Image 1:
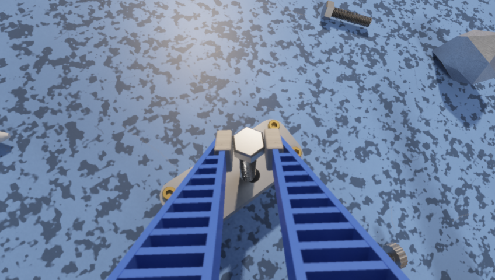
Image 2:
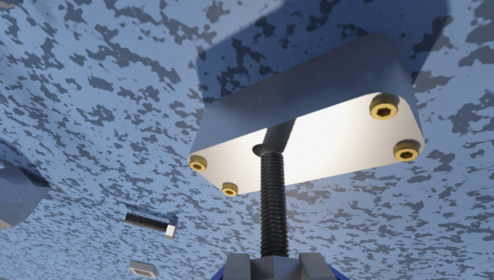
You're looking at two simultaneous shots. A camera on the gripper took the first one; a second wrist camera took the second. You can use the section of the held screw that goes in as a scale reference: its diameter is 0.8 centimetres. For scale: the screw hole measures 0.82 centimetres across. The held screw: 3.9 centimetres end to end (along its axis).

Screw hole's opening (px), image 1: (252, 174)
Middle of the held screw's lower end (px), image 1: (247, 174)
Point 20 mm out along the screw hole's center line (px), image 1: (260, 162)
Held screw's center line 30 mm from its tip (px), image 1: (248, 150)
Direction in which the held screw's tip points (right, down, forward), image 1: [-0.01, 0.44, 0.90]
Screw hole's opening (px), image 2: (263, 151)
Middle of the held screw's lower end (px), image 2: (271, 156)
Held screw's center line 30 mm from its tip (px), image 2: (274, 250)
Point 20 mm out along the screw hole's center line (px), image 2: (253, 204)
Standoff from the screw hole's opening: 2 mm
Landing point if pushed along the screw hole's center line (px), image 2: (272, 151)
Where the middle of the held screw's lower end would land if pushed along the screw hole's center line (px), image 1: (246, 175)
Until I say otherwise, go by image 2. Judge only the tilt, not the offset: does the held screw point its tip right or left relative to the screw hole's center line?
Left
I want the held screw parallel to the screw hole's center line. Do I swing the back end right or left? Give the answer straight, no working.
Left
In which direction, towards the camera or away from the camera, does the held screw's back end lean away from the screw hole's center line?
Away
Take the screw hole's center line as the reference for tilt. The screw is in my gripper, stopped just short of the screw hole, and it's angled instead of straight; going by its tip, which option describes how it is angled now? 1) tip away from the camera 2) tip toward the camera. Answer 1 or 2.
2
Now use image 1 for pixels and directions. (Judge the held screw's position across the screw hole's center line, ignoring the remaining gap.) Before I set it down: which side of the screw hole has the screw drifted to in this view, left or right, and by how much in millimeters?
Left, 3 millimeters
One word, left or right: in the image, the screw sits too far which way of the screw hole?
left
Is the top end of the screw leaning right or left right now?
Left
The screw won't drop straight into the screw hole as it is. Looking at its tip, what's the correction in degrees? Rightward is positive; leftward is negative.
-9.5°
